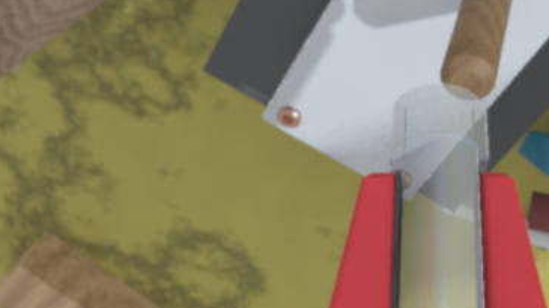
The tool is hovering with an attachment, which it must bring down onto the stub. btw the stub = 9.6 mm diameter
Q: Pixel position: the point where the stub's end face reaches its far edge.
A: [462, 97]

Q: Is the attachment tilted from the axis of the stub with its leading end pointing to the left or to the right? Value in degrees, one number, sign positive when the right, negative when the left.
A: -13

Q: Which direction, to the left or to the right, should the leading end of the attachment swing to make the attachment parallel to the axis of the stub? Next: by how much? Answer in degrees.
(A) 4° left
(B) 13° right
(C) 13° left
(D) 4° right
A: B

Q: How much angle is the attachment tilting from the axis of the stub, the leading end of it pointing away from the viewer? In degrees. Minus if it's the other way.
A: -11

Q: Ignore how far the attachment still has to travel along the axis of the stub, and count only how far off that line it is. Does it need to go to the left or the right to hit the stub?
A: right

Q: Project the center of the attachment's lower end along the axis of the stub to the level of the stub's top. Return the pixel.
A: [454, 61]

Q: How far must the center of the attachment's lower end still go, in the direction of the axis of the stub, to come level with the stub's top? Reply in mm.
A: 13.4 mm

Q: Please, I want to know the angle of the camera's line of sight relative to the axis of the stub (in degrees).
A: 38°

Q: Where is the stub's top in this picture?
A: [465, 84]

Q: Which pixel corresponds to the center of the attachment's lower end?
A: [439, 112]

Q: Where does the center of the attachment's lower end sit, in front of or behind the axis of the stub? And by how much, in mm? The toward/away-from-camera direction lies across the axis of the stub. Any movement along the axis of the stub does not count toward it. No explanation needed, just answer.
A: In front, 4.0 mm

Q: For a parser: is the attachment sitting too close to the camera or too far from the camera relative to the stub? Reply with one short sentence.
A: It is too close to the camera.
